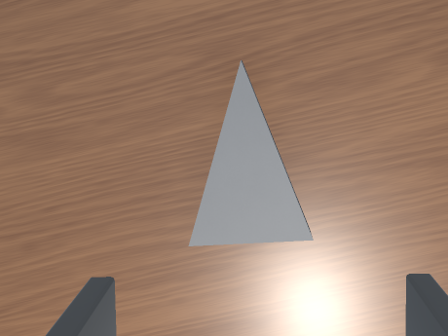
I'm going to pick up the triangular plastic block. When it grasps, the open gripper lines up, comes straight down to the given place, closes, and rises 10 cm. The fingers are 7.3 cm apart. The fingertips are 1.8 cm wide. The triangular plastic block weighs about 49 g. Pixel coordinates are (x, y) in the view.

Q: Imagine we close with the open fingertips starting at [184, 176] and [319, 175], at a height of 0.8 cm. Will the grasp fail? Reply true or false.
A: false
